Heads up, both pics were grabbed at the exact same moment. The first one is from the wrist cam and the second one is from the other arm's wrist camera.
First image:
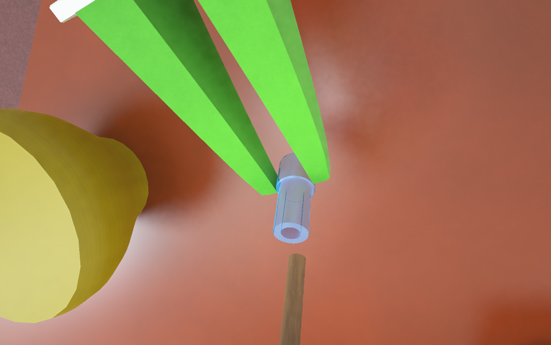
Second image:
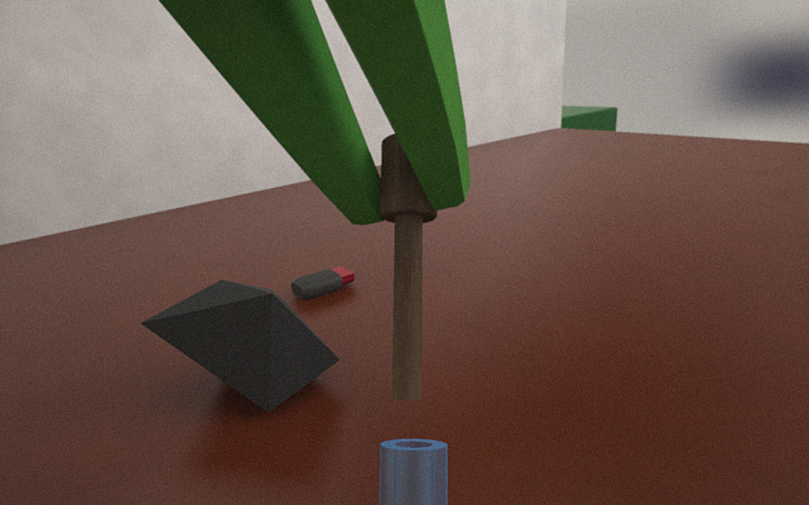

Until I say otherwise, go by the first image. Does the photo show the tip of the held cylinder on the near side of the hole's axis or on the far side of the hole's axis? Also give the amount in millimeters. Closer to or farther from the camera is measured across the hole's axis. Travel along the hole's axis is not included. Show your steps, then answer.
The first image: tip at (297, 258), hole at (290, 233)
The second image: tip at (406, 398), hole at (413, 444)
Let g be the gap along the axis, d the offset away from the first image's camera, and s the offset to the right in the first image
s ≈ 3.4 mm
In the first image it looks 8.9 mm out along the axis: 0.82 g + 0.57 d - 0.01 s = 8.9
In the second image it looks 9.4 mm out along the axis: 0.99 g + 0.14 d + 0.08 s = 9.4
Solving: g = 8.8 mm, d = 3.0 mm
Final answer: 3.0 mm to the far side

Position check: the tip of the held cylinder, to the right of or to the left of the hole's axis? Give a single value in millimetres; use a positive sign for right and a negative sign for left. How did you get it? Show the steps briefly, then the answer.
Tip at (297, 258), hole at (290, 233)
Gap along the axis ≈ 8.8 mm
Pushed straight in, it lands at (298, 238)
Its miss has a component of 8.7 px right
Scale that way ≈ 2.58 px/mm
Offset = 8.7 / 2.58 = 3.4 mm
Final answer: 3.4
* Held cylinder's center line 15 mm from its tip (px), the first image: (293, 296)
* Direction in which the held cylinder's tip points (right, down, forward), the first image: [0.12, -0.72, 0.69]
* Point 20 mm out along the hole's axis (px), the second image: (414, 346)
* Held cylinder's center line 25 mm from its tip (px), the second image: (408, 284)
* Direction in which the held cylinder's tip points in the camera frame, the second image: [-0.01, 0.98, -0.18]
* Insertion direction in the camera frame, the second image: [-0.01, 0.98, -0.18]
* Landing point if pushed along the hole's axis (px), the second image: (406, 440)
